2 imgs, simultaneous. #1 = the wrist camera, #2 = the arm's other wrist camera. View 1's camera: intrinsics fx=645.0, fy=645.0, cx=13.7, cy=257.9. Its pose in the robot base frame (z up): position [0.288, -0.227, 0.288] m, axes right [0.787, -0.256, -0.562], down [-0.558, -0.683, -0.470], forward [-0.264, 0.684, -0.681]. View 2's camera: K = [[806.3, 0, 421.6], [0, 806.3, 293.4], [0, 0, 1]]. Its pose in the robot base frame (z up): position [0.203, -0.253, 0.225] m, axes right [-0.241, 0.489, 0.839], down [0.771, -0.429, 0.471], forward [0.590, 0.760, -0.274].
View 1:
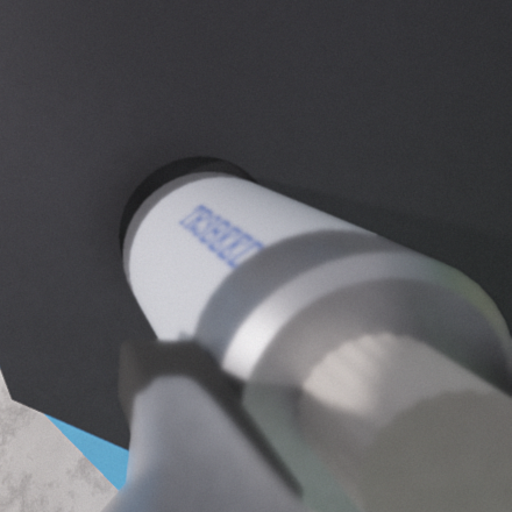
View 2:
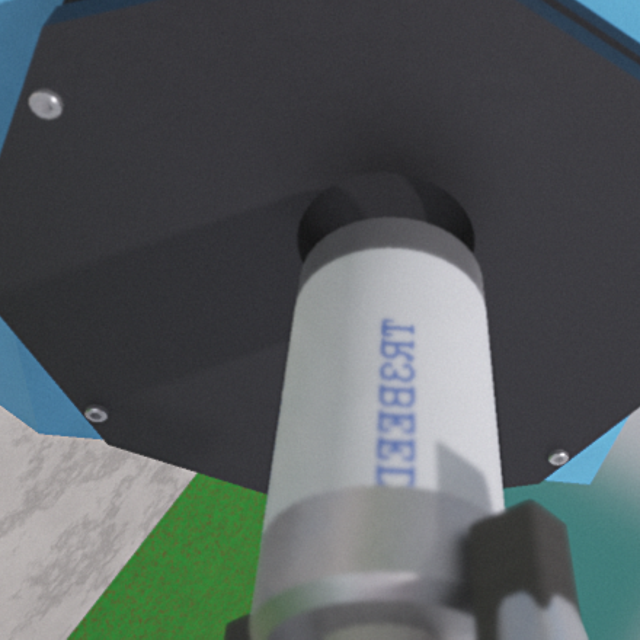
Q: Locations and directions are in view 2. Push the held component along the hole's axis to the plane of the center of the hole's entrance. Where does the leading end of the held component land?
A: (392, 237)
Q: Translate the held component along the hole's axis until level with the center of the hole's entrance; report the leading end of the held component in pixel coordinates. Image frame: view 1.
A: (185, 236)
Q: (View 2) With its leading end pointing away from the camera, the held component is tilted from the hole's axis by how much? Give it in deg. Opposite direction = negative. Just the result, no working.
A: 0
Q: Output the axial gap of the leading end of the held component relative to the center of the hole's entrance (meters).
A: 0.0115
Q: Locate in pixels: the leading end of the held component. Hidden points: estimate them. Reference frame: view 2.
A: (391, 280)
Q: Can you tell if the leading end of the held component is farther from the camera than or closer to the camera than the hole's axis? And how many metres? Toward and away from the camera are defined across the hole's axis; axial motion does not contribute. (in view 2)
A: 0.0019 m closer
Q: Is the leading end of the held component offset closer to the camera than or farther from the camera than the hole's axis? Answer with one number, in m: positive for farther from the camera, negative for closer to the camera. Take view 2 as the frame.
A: -0.0019
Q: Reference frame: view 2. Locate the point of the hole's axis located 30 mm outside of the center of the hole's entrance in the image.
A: (382, 369)
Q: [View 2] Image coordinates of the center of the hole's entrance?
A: (386, 245)
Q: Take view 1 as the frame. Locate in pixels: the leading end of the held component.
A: (200, 249)
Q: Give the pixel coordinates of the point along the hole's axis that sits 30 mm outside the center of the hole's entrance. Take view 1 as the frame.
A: (243, 272)
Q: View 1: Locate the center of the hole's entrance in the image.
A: (195, 233)
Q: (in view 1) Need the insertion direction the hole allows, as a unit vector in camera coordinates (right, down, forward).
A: [0.00, -0.26, 0.97]
